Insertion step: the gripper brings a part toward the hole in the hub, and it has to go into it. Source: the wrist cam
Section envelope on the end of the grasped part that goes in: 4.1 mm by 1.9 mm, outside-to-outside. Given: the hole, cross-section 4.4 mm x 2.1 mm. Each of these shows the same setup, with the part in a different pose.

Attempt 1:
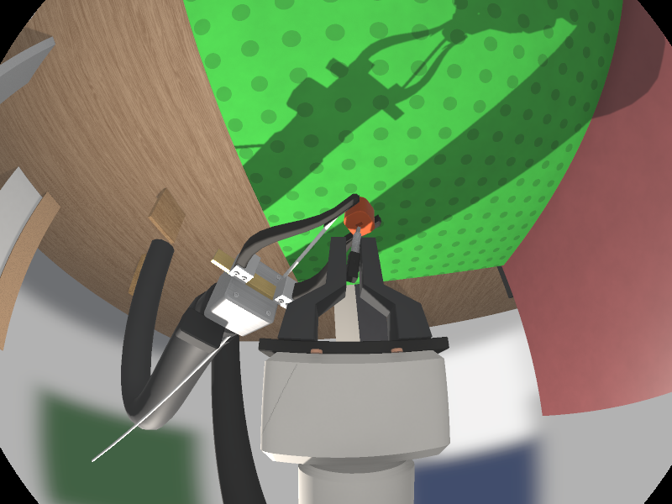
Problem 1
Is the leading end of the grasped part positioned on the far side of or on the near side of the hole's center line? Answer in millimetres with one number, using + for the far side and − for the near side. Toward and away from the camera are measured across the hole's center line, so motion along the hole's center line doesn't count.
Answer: +2.9
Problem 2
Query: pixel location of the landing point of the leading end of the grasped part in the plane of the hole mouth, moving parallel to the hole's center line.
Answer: (358, 228)
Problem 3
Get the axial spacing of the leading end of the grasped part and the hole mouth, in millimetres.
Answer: 0.5

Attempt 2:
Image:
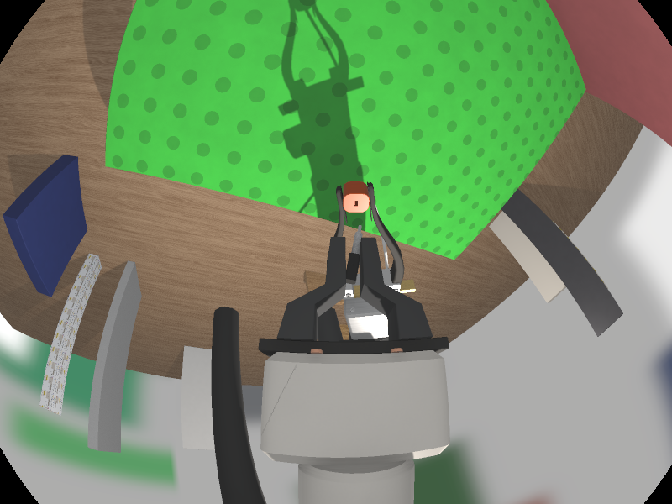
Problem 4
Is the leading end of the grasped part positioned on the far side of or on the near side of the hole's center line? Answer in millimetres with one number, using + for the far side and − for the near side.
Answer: -0.2
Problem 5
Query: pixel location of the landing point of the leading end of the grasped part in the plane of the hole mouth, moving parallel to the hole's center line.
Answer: (357, 203)
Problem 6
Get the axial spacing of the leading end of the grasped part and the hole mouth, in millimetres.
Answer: 25.0

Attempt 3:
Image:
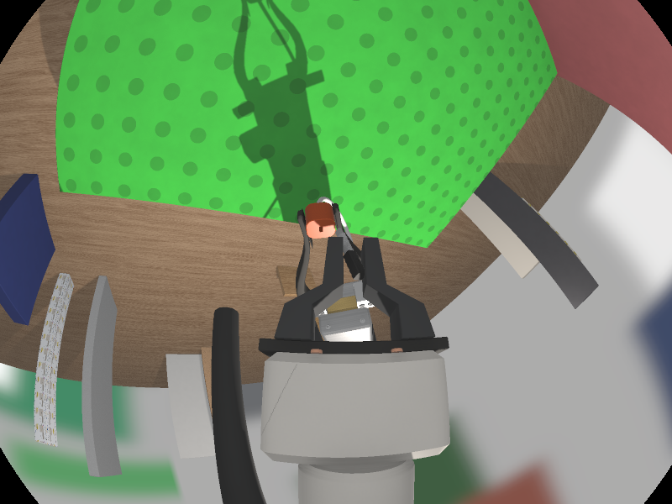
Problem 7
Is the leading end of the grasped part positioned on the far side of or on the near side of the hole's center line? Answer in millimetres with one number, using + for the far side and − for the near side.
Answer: +1.4
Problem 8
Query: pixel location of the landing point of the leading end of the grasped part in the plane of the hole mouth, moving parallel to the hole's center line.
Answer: (337, 228)
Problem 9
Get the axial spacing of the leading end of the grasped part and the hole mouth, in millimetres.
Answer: 1.6

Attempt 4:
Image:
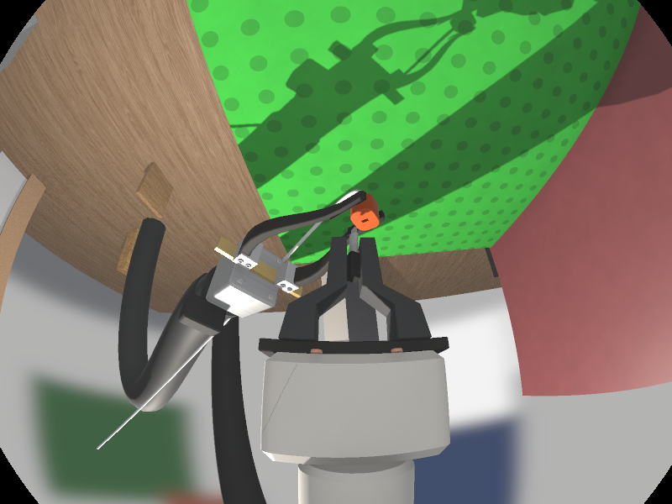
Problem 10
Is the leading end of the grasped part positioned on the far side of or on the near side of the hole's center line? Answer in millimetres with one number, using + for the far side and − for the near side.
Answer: -1.1
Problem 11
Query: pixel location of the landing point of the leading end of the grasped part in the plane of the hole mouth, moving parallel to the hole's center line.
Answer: (354, 219)
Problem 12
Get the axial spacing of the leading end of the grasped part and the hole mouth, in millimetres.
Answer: 8.4

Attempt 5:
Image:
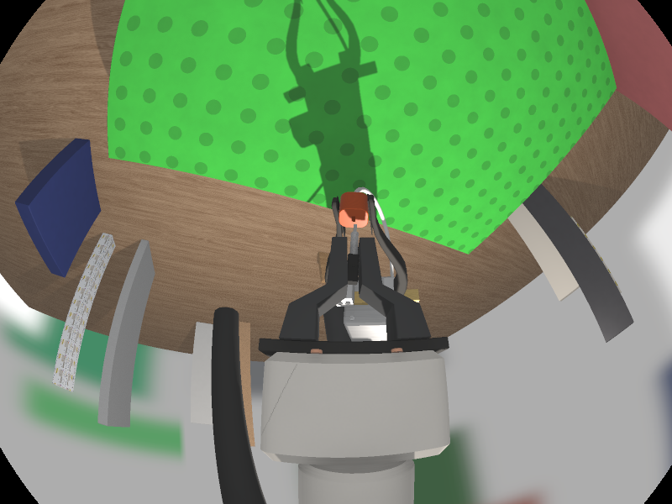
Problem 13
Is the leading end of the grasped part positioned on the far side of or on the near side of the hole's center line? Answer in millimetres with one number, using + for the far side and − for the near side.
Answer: +2.2
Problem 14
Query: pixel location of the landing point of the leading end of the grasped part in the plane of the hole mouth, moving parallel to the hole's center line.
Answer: (355, 221)
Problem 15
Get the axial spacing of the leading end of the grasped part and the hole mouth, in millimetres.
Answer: 3.8

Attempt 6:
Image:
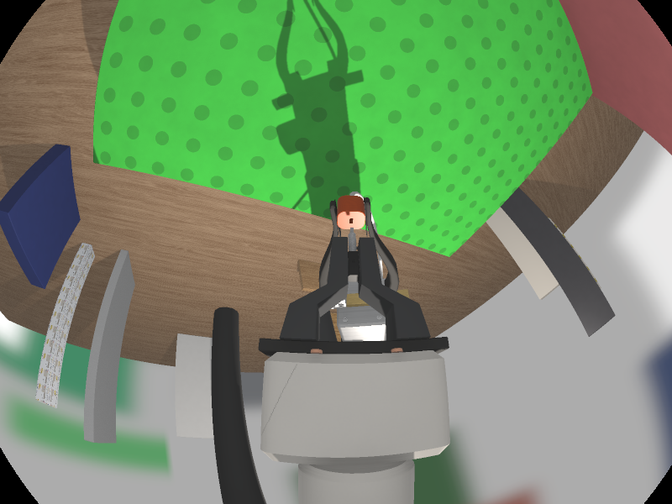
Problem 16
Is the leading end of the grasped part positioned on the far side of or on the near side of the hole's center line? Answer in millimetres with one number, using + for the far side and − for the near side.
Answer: 0.0
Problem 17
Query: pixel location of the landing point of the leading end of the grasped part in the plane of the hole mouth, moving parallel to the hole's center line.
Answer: (351, 220)
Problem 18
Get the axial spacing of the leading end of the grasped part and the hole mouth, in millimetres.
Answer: 7.8

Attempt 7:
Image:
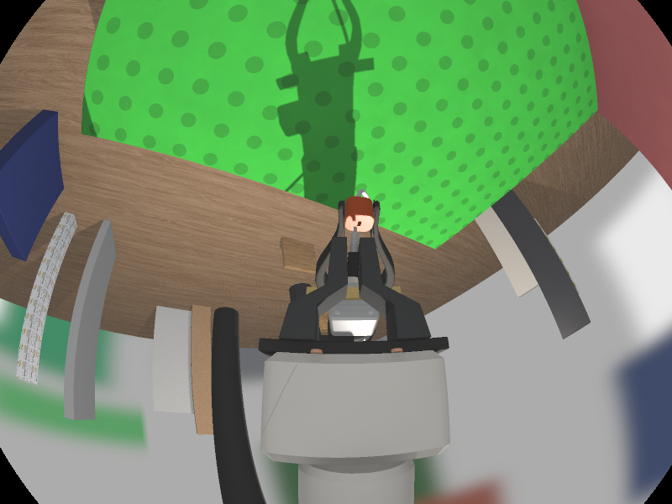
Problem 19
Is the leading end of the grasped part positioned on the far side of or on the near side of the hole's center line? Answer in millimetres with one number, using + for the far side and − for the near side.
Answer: -0.5
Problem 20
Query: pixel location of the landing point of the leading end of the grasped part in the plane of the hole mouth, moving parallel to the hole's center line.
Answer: (355, 223)
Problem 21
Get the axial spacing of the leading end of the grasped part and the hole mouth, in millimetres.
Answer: 4.4

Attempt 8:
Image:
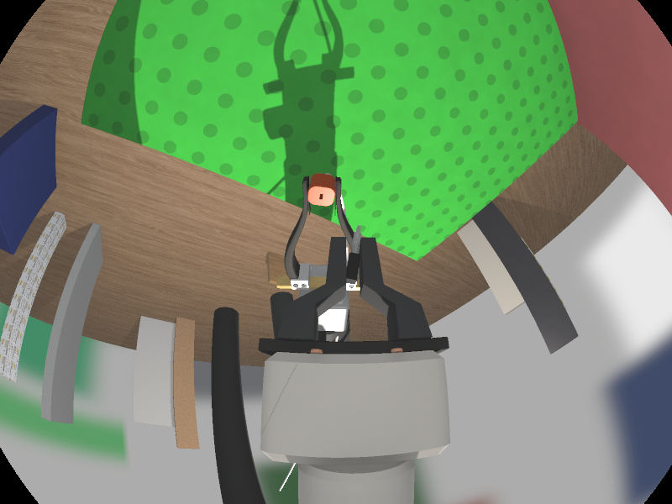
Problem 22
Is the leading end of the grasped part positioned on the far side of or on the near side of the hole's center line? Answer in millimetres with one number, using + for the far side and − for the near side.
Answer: +4.7
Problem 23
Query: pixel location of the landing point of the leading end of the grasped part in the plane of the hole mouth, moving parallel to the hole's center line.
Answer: (356, 202)
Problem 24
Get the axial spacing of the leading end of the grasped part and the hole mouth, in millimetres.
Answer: 24.3
